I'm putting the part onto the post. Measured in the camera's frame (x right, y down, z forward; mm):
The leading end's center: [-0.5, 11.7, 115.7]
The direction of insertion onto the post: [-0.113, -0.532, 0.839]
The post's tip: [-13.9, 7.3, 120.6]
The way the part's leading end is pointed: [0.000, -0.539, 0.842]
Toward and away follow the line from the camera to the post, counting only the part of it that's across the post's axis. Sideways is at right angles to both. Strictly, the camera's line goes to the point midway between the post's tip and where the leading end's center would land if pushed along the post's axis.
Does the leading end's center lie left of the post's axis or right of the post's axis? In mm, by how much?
12.5 mm right

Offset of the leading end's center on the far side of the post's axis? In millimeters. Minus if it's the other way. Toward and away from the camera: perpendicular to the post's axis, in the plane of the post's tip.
1.8

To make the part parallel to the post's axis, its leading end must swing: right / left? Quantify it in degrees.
6.5° left
